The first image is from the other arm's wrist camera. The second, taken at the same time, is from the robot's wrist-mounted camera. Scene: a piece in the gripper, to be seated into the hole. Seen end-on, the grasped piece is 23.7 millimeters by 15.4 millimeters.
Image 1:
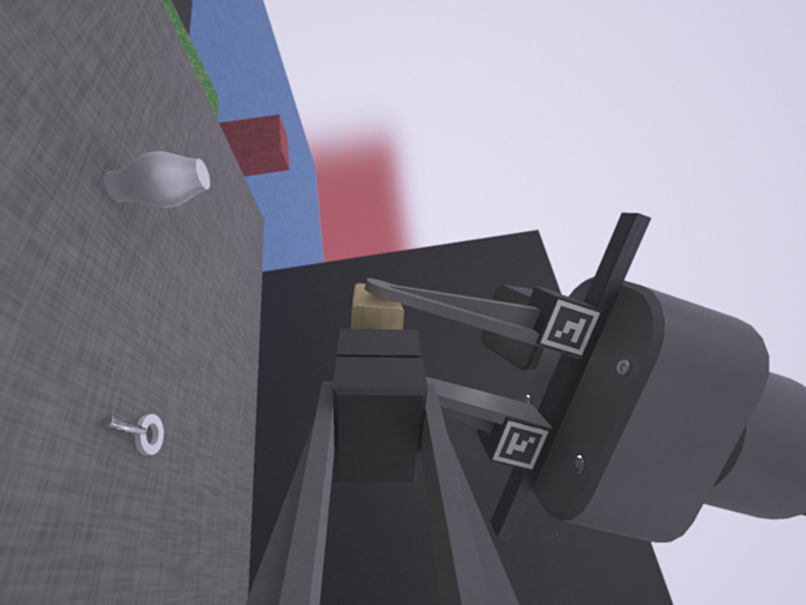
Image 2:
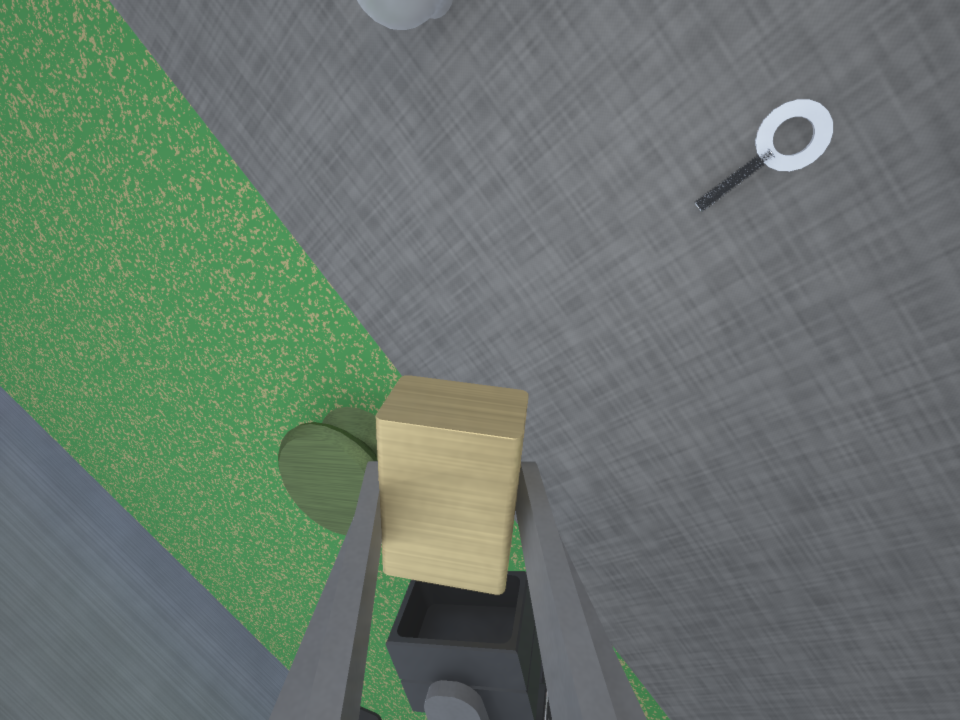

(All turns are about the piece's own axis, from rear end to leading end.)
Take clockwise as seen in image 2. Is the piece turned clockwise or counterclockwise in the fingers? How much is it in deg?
clockwise, 13.3°

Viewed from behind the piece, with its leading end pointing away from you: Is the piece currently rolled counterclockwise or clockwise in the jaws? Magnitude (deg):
clockwise, 13.3°

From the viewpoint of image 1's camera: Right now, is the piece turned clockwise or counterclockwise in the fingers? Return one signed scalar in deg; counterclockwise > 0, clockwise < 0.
13.3

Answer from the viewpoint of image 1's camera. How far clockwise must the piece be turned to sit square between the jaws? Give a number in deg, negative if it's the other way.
13.3
